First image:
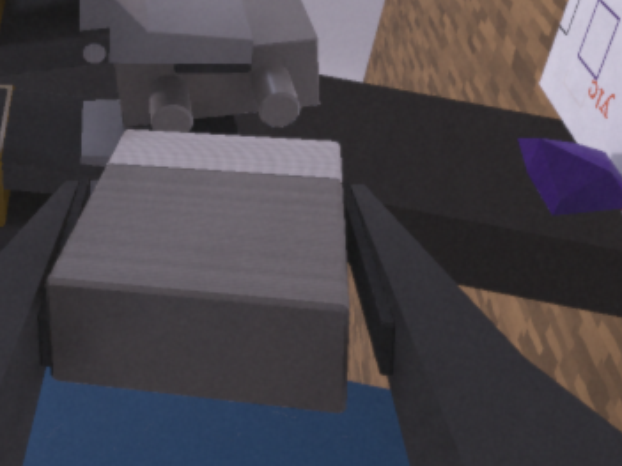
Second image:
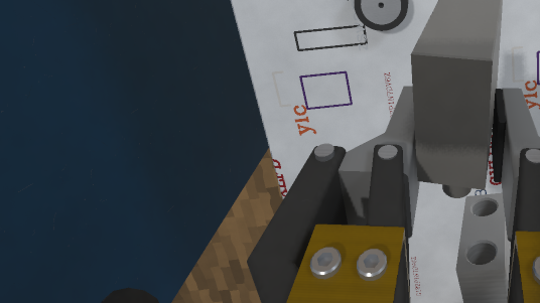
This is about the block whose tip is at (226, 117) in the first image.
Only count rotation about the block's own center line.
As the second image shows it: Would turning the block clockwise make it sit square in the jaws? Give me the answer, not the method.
no
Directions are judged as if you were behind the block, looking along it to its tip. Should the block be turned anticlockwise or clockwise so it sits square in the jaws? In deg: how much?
7° anticlockwise
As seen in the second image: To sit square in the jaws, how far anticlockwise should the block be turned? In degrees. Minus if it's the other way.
7
